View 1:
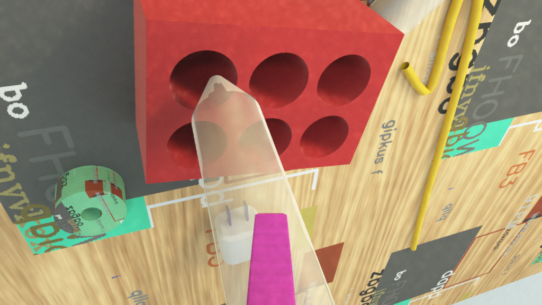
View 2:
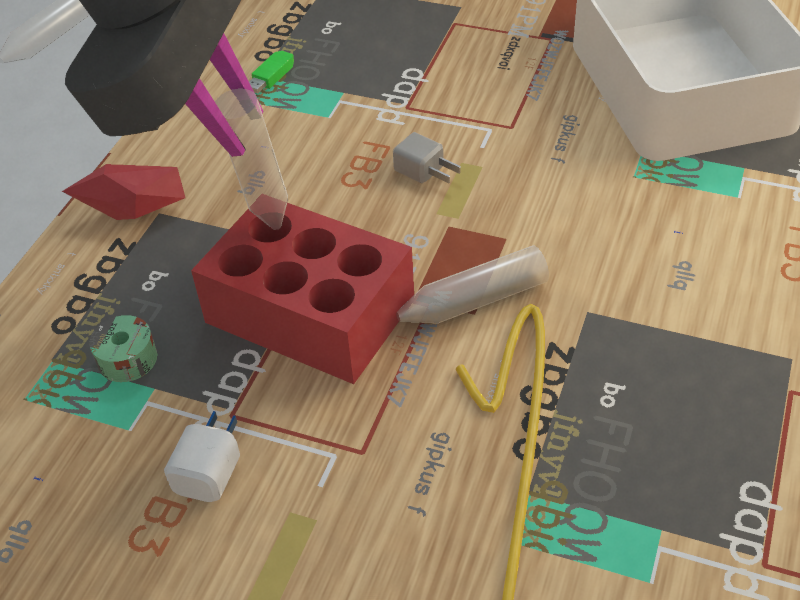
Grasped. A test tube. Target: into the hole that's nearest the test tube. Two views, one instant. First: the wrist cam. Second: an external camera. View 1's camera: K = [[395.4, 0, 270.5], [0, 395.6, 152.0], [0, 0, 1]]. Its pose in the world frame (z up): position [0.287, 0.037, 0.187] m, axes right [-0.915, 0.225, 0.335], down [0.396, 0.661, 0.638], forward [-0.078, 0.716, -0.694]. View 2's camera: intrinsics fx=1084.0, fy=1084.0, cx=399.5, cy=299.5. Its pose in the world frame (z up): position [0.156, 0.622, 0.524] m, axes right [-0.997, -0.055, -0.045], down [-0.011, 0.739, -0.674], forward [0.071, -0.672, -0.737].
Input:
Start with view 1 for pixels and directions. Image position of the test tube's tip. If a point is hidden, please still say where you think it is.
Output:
(216, 81)

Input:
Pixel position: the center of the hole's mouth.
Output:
(204, 82)

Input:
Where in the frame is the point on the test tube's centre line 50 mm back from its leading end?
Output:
(242, 173)

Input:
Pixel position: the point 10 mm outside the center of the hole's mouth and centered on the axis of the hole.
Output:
(210, 95)

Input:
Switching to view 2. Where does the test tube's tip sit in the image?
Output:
(276, 226)

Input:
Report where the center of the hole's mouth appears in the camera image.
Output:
(270, 227)

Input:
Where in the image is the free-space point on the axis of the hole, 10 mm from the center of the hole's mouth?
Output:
(267, 215)

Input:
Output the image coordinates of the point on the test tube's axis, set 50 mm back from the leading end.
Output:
(257, 169)

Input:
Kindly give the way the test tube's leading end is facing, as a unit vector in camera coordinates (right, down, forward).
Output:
[0.14, 0.63, 0.76]

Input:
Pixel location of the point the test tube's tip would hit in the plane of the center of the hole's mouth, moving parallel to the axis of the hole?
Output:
(276, 228)

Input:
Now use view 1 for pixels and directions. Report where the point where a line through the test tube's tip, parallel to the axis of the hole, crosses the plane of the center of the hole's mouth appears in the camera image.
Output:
(215, 79)

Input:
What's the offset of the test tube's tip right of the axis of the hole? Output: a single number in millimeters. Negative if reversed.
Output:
4.4

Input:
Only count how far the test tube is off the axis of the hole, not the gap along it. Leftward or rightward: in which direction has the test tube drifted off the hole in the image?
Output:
Rightward

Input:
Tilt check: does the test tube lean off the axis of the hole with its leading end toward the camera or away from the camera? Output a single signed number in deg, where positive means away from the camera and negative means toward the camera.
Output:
-3

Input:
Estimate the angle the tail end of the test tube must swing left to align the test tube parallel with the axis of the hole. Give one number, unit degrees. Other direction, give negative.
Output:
-6

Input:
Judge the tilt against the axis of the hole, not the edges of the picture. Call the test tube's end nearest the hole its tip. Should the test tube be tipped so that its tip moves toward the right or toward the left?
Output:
Its tip should move toward the left.

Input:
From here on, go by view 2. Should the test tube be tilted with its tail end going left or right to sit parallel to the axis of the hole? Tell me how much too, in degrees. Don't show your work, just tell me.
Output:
Right, 6°
